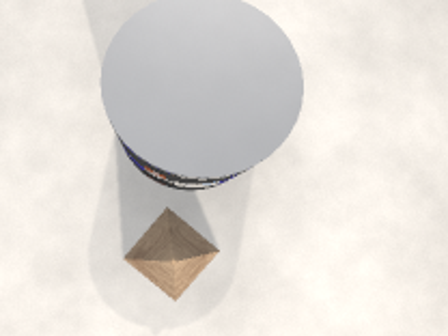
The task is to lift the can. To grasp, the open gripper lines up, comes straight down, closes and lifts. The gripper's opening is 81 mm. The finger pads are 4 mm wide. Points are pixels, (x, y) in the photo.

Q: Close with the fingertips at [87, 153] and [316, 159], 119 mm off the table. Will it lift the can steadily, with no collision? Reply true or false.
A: false
